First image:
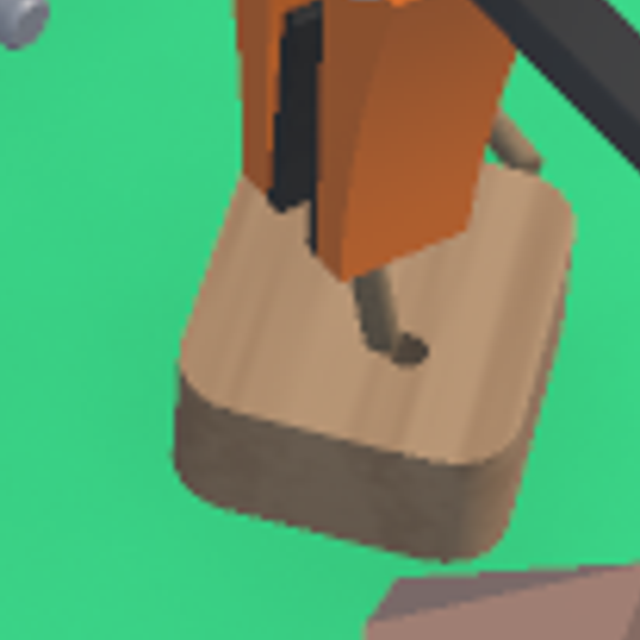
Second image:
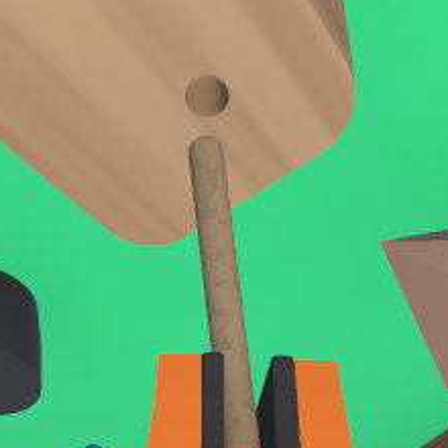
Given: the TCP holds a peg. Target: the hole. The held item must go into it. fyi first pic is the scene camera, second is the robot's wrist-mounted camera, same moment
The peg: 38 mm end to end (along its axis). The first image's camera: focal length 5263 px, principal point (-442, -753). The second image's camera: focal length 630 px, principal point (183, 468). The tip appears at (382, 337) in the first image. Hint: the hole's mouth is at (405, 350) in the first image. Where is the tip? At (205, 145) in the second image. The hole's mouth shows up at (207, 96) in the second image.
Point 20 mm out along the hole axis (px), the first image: (419, 219)
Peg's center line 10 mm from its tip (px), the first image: (373, 294)
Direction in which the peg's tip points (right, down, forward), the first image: [0.22, 0.63, 0.75]
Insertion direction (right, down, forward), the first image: [0.02, 0.83, 0.56]
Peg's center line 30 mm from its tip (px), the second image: (234, 389)
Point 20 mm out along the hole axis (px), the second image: (205, 224)
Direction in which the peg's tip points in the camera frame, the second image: [-0.11, -0.99, 0.12]
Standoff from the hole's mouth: 3.7 mm
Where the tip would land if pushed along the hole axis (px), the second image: (205, 124)
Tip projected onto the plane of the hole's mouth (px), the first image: (379, 361)
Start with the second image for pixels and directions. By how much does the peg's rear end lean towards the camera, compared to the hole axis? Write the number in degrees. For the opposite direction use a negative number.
-18
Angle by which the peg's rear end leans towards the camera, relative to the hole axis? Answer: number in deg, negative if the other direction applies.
-18
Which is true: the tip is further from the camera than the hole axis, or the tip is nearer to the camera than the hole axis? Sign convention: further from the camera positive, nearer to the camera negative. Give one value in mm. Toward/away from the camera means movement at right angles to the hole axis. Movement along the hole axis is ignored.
3.5
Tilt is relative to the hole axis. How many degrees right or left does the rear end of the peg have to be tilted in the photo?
7° left.
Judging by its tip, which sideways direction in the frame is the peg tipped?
Left
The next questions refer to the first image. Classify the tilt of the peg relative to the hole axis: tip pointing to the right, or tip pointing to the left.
Right
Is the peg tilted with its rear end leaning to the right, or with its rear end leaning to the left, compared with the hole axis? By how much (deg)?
Left, 8 deg
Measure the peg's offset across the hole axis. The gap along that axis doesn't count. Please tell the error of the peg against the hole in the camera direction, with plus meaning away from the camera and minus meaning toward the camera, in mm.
-2.3 mm
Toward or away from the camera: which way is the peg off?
Toward the camera
